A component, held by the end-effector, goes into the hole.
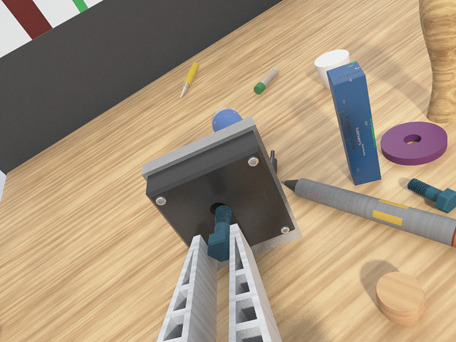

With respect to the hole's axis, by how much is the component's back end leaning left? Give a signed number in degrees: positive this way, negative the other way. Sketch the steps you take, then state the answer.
Tip at (223, 211)
20 mm back along its center line: (222, 241)
If it were straight, that would be at (228, 242)
The difference has a component of 5.8 px left
At about 2.3 px/mm, that's 5.8 / 2.3 = 2.5 mm
Its back end leans asin(2.5 / 20) = 7° that way, so its tip points right
Answer: 7
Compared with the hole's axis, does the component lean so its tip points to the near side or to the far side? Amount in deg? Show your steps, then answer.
Tip at (223, 211)
20 mm back along its center line: (222, 241)
If it were straight, that would be at (228, 242)
The difference has a component of 1.7 px to the near side
At about 1.55 px/mm, that's 1.7 / 1.55 = 1.1 mm
Its back end leans asin(1.1 / 20) = 3° that way, so its tip points to the far side
Answer: far side, 3°
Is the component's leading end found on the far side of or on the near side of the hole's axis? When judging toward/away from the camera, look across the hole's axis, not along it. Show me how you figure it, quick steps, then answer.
Tip at (223, 211), hole at (218, 209)
Gap along the axis ≈ 8.5 mm
Pushed straight in, it lands at (221, 200)
Its miss has a component of 8.4 px to the near side
Scale that way ≈ 1.45 px/mm
Offset = 8.4 / 1.45 = 5.8 mm
Answer: near side
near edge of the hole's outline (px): (217, 202)
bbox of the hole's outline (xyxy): [209, 202, 226, 215]
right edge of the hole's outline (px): (226, 207)
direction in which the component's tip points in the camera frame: [0.00, -0.55, 0.83]
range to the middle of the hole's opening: 16.6 cm
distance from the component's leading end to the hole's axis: 6.2 mm
